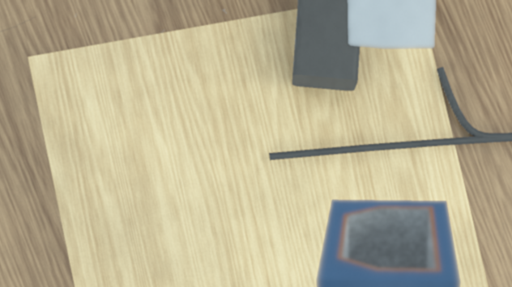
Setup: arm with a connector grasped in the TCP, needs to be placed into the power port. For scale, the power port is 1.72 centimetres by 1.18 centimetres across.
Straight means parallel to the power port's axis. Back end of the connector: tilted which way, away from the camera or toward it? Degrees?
Away from the camera, 2°
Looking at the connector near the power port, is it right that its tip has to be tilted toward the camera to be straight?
No
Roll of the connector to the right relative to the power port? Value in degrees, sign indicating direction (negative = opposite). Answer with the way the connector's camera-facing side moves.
0
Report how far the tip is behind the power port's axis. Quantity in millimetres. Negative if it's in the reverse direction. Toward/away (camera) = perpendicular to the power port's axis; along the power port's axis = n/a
16
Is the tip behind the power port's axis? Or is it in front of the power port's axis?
Behind
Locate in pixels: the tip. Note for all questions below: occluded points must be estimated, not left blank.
[390, 38]
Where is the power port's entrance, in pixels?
[388, 235]
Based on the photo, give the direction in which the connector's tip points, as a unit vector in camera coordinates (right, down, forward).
[0.01, 0.92, 0.40]
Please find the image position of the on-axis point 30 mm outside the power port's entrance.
[391, 7]
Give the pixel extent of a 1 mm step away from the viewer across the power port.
3.5
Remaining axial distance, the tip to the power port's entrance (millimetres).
23 mm
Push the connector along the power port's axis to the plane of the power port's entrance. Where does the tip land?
[389, 188]
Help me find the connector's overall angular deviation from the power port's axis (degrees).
2
